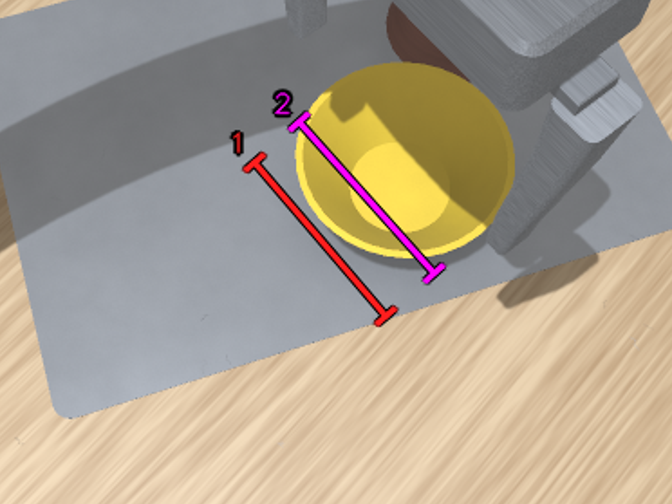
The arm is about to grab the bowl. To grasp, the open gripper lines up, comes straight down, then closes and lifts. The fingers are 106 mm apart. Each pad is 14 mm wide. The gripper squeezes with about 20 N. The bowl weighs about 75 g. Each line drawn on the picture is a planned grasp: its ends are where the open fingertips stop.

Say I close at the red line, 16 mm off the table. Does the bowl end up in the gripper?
No.
